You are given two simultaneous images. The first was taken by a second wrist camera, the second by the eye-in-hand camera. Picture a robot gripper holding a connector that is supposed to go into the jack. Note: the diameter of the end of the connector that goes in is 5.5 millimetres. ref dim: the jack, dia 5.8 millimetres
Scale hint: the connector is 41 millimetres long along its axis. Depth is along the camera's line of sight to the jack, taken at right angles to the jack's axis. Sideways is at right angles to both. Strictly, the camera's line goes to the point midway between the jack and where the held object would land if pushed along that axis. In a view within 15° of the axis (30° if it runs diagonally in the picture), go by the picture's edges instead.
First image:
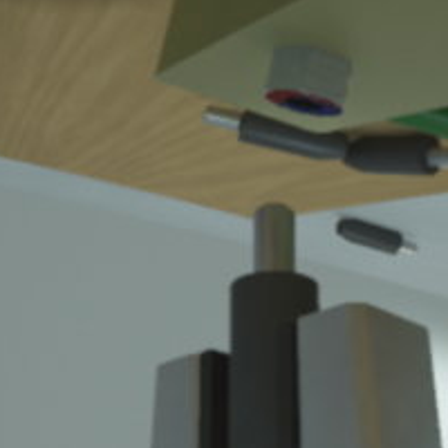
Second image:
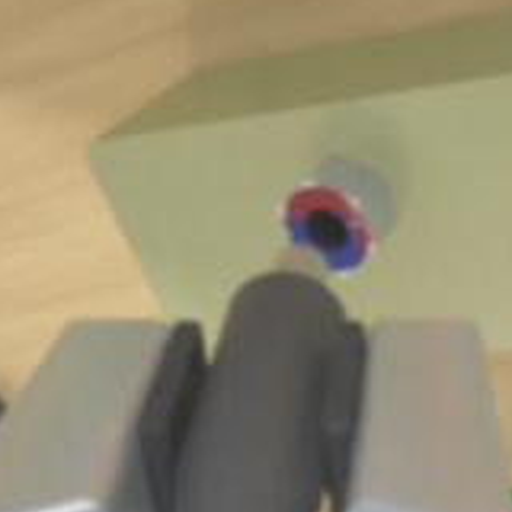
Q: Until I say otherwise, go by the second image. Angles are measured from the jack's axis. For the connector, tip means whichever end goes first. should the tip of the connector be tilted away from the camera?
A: no

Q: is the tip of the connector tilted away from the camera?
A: yes

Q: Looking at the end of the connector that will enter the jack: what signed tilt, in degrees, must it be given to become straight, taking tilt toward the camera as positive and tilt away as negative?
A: 17°

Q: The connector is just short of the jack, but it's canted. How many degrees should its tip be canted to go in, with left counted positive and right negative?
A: -14°

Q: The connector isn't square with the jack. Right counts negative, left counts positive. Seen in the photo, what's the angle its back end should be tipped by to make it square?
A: 14°

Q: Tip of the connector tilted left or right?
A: Left

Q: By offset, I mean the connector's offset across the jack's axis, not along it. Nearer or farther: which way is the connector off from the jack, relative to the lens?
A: Nearer

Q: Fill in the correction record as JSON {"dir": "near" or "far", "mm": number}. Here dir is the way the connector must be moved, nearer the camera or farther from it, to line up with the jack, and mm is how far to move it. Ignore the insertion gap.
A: {"dir": "far", "mm": 9.5}
